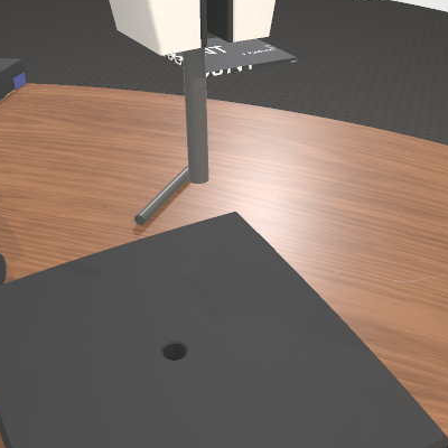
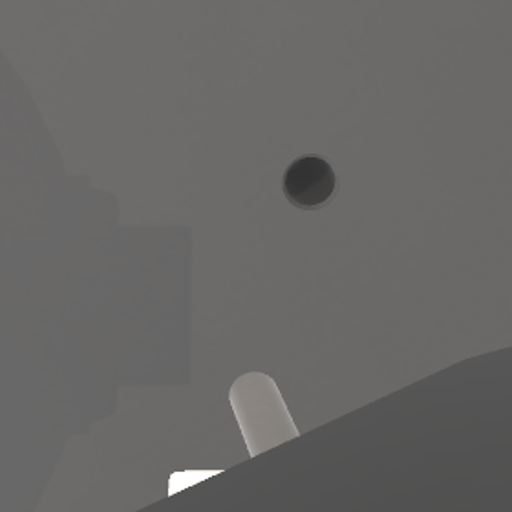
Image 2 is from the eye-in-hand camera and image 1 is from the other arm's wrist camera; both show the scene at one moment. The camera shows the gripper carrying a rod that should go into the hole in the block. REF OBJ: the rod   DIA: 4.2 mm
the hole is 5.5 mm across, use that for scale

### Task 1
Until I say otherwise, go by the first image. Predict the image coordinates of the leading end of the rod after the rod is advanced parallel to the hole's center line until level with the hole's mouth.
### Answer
(200,307)
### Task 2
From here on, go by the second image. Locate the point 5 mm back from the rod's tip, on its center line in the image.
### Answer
(264,419)
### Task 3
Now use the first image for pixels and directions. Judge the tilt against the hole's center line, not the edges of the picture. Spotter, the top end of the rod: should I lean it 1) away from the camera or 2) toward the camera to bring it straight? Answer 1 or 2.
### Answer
2
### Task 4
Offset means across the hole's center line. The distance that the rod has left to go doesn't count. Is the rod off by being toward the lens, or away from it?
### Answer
Away from the lens, 15 mm.
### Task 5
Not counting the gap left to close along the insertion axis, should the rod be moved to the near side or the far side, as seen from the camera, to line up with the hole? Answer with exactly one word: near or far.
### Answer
near
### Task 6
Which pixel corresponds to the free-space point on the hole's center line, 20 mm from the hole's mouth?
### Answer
(170,283)
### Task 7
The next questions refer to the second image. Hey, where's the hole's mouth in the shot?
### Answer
(311,182)
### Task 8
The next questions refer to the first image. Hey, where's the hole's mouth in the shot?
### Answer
(174,350)
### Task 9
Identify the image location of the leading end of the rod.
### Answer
(198,179)
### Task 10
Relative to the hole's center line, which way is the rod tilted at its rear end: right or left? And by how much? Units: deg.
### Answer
Left, 1°
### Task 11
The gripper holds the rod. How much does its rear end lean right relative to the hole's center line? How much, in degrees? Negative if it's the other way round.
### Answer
-1
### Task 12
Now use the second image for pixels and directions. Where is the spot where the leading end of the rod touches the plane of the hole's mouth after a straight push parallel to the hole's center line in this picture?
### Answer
(195,272)
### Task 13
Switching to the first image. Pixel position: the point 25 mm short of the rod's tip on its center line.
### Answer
(194,66)
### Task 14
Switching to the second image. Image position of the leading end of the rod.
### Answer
(253,394)
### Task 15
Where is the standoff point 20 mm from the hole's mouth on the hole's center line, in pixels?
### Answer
(356,229)
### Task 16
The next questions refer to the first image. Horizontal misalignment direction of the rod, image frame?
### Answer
right
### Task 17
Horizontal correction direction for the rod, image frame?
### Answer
left
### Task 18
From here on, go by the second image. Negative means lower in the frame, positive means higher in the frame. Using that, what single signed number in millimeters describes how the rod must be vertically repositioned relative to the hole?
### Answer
+10 mm
